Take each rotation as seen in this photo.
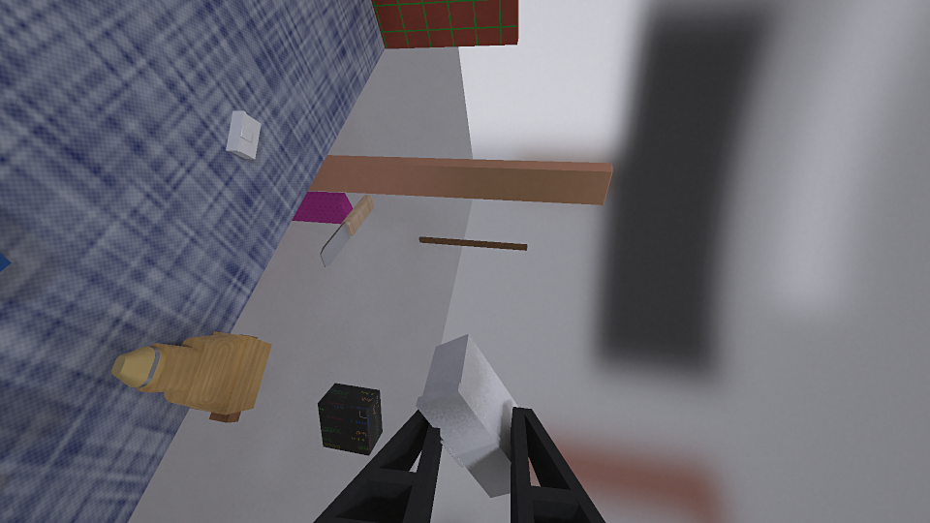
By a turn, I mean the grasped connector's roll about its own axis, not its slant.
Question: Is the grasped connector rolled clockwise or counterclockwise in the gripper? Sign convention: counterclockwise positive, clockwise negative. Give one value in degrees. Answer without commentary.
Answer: 32

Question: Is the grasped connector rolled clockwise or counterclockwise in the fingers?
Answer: Counterclockwise

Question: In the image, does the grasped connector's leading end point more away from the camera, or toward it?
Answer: Away
